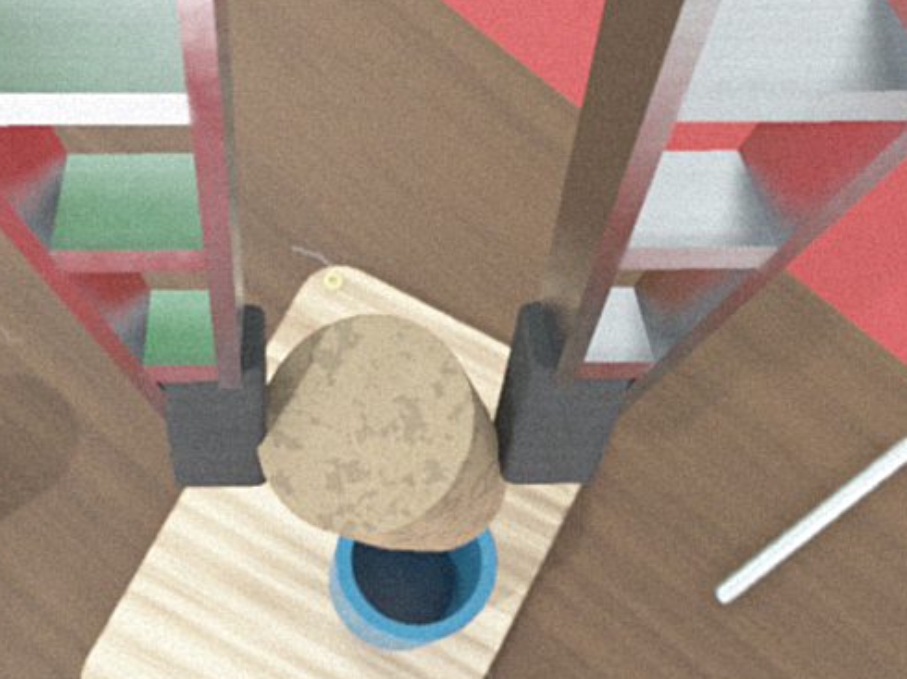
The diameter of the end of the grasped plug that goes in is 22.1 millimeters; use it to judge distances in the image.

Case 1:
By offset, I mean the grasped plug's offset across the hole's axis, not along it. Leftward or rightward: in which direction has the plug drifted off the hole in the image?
Leftward
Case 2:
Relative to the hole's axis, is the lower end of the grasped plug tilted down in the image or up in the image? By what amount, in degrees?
0°
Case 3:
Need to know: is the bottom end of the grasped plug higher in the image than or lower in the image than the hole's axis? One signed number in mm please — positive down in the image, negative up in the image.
-4.7
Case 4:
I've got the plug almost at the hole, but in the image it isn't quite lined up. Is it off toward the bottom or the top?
top
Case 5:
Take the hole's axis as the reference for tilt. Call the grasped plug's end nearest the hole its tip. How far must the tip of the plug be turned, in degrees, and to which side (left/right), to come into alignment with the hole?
22 degrees, left
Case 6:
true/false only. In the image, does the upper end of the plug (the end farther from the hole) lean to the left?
true
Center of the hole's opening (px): (416, 559)
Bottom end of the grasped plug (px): (435, 479)
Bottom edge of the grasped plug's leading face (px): (437, 550)
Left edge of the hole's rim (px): (350, 559)
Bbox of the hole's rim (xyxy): [351, 495, 481, 625]
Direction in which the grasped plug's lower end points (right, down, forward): [0.37, 0.16, 0.92]
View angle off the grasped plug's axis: 18°
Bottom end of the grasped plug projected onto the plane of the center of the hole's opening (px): (401, 532)
